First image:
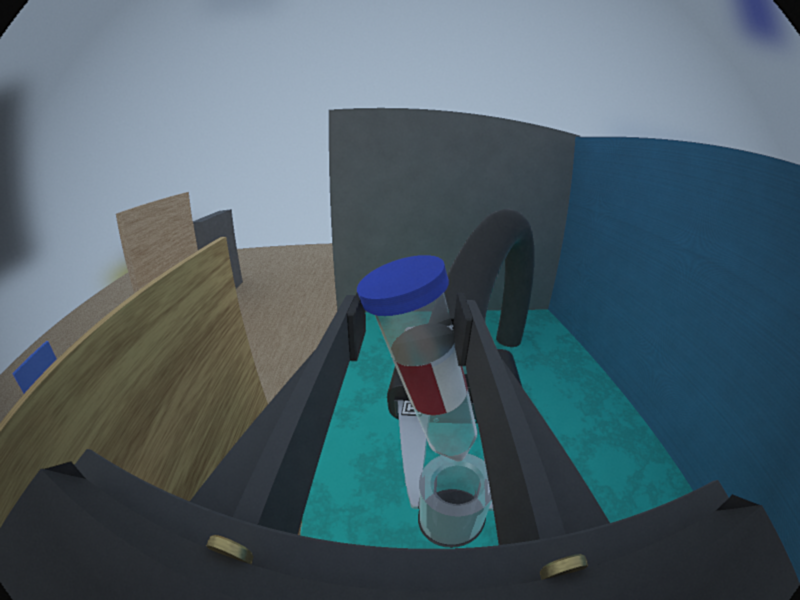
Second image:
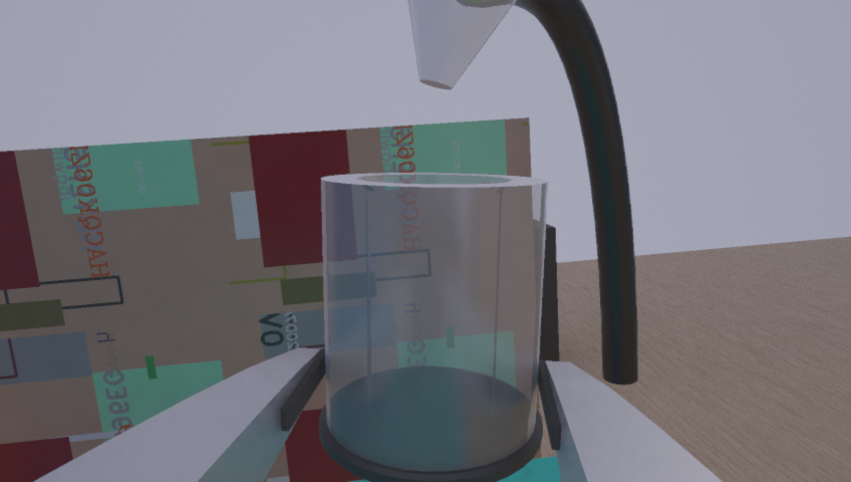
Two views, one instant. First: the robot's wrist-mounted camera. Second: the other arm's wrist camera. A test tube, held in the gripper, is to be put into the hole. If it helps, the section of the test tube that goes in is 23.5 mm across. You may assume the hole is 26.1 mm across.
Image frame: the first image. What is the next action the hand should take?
Swing the test tube's tail end 12 deg right and 6 deg away from the camera, pivoting on its tip. Move the test tube 0.1 cm right and 0.6 cm towards the camera. Then slide it straight in.
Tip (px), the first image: (459, 456)
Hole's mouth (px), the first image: (457, 482)
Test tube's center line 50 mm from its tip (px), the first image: (439, 395)
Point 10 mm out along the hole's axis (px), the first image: (459, 473)
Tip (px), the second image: (435, 84)
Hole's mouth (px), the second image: (434, 178)
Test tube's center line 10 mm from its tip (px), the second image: (449, 26)
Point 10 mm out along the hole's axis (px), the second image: (434, 125)
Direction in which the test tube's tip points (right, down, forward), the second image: [-0.24, 0.96, 0.11]
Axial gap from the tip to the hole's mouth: 1.7 cm
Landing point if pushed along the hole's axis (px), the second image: (434, 180)
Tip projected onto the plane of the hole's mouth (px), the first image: (456, 473)
